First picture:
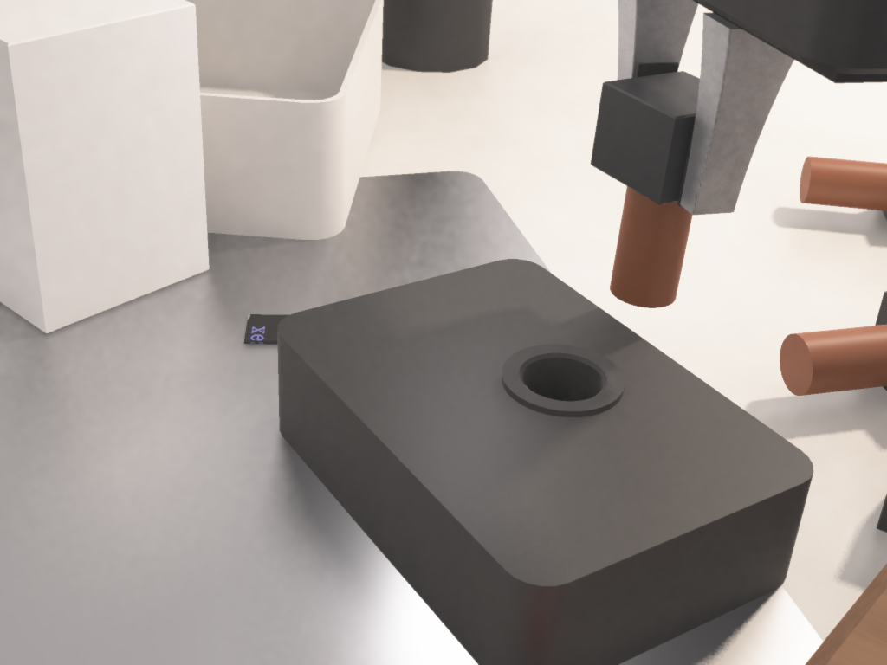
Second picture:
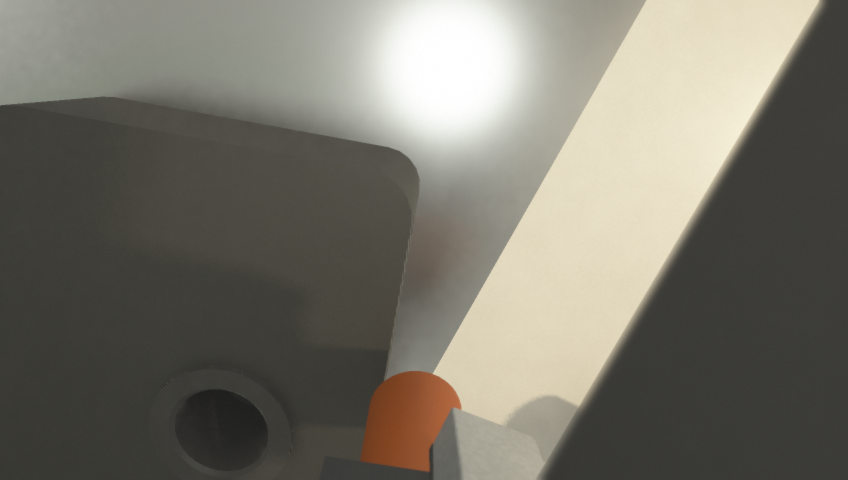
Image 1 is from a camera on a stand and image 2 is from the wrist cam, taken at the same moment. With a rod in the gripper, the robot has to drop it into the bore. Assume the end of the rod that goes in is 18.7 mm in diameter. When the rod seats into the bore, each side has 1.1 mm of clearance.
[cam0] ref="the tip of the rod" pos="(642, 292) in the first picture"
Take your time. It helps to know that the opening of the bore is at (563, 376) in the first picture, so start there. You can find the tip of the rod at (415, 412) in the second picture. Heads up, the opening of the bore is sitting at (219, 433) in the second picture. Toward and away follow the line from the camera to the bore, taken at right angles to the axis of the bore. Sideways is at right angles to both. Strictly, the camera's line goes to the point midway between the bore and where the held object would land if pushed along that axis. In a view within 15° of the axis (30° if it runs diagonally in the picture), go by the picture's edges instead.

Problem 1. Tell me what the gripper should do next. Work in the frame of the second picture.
Swing the rod's tail end 2.1° left, pivoting on its tip. Move the rod 37 mm left and 25 mm to the far side. Then guide it straight in.
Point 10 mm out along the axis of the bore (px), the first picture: (567, 343)
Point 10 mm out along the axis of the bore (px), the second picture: (201, 463)
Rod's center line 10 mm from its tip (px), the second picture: (414, 442)
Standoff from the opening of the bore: 6 mm
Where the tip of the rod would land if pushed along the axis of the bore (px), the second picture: (416, 396)
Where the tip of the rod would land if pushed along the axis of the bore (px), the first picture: (640, 309)
